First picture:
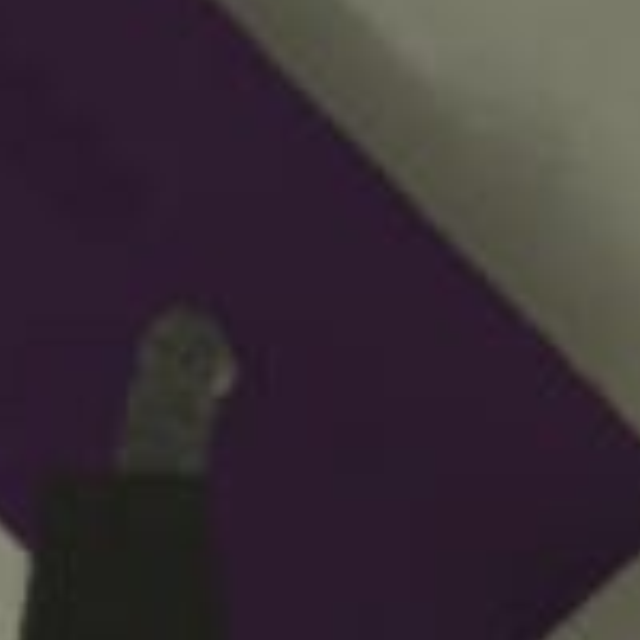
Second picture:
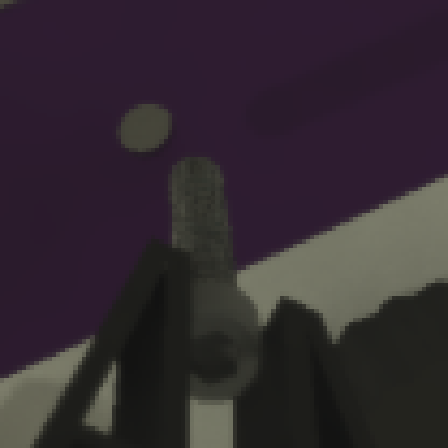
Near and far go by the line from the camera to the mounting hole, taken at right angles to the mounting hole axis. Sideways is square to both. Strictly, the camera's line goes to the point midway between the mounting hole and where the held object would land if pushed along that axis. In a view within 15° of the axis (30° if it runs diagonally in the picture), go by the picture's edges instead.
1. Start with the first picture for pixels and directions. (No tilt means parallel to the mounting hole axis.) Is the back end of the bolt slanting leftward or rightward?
It slants rightward.

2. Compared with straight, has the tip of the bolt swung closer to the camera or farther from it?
closer

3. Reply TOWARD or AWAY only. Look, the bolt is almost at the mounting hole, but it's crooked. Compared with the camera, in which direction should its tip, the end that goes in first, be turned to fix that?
AWAY

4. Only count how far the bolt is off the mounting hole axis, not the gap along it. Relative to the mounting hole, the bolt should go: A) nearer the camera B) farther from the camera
B

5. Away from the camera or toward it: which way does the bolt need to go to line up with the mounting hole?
away
